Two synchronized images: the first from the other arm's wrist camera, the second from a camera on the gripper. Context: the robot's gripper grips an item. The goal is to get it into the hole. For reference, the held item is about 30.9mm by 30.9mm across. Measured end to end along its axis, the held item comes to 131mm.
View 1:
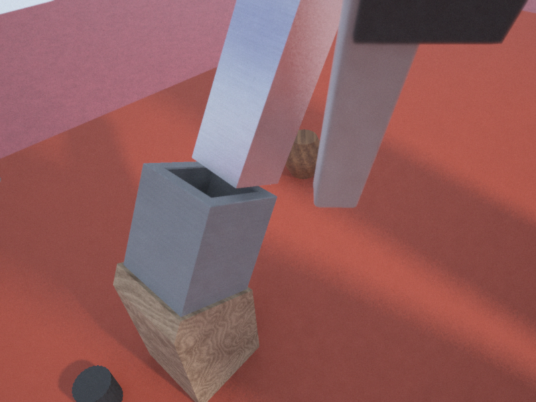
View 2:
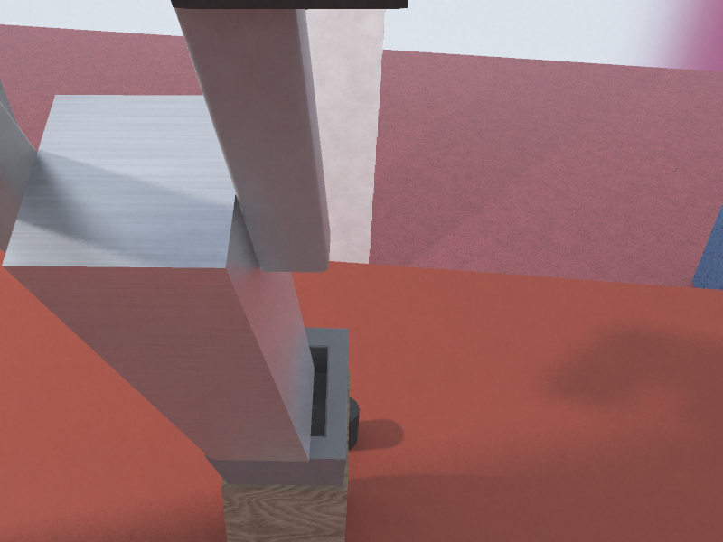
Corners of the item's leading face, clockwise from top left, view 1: [191, 157], [235, 156], [277, 183], [235, 188]
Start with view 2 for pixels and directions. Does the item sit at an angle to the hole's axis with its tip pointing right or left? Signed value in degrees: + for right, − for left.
3
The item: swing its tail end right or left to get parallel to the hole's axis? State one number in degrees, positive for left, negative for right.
-3
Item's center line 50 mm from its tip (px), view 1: [270, 68]
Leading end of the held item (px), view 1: [235, 170]
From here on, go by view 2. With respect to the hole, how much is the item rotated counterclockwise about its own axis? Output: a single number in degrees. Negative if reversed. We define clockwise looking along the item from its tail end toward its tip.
-1
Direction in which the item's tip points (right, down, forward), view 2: [0.02, 0.46, 0.89]
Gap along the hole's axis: 6.1 mm
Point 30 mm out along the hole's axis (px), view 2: [274, 360]
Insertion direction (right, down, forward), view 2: [-0.05, 0.45, 0.89]
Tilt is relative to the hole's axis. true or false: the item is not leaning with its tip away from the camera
true
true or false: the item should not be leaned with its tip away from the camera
false
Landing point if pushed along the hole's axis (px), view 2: [266, 417]
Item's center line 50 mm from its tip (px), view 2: [236, 360]
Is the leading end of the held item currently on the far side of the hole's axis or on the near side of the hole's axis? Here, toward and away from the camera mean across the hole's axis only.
Near side
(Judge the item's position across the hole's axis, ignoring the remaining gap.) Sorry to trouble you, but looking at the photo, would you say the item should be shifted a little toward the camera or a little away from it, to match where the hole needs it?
away
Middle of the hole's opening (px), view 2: [280, 389]
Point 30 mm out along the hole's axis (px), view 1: [228, 119]
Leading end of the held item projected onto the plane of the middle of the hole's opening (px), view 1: [232, 182]
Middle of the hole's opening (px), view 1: [212, 180]
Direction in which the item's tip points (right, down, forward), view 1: [-0.33, 0.86, 0.38]
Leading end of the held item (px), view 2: [264, 412]
